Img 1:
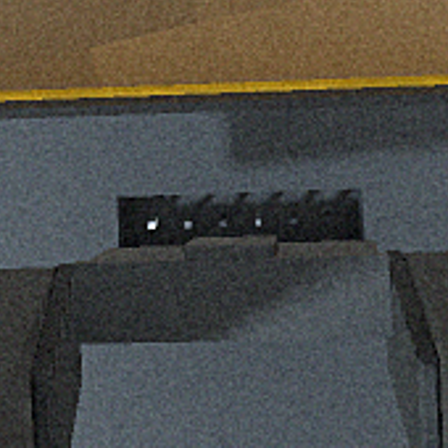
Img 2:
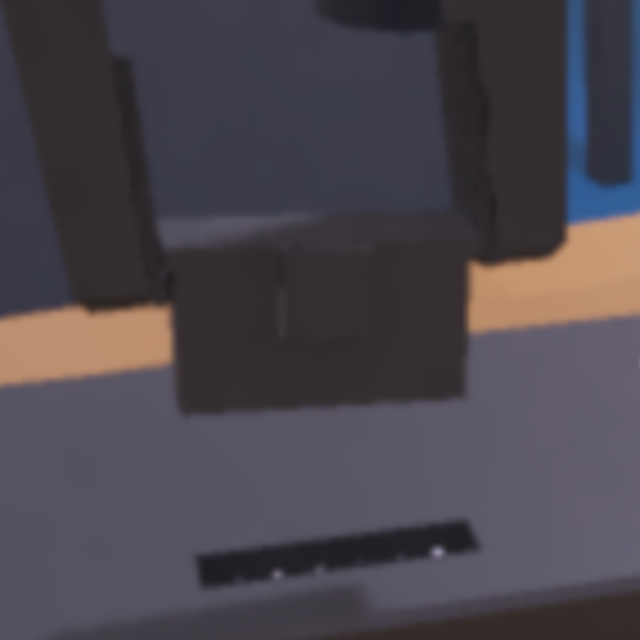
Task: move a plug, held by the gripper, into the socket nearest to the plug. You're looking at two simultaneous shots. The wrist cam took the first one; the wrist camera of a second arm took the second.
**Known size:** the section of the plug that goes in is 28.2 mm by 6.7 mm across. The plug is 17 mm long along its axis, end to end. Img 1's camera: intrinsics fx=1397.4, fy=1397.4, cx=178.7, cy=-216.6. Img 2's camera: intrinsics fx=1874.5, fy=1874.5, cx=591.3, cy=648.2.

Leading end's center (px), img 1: (242, 277)
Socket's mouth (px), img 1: (240, 225)
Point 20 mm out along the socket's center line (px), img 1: (240, 254)
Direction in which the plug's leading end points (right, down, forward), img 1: [0.11, 0.22, 0.97]
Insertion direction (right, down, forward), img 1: [0.04, 0.16, 0.99]
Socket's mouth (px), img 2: (338, 553)
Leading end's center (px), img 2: (320, 393)
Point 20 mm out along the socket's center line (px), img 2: (323, 373)
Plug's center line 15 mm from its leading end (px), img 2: (319, 251)
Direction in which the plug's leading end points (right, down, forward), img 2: [-0.08, 0.82, 0.56]
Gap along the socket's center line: 16.7 mm
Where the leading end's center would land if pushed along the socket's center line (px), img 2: (333, 540)
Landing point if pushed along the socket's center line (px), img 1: (242, 250)
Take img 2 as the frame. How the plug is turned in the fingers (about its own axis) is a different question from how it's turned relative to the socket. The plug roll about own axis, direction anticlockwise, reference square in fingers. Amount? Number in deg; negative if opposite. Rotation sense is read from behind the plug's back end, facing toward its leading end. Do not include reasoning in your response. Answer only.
0
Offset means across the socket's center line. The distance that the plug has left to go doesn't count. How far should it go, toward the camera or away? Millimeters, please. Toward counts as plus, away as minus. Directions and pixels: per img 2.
+2.9 mm
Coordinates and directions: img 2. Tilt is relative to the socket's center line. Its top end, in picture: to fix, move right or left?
left
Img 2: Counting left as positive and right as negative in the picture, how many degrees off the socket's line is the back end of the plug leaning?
-4°
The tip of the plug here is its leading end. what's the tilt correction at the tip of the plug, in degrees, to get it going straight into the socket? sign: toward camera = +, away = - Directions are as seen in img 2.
+3°
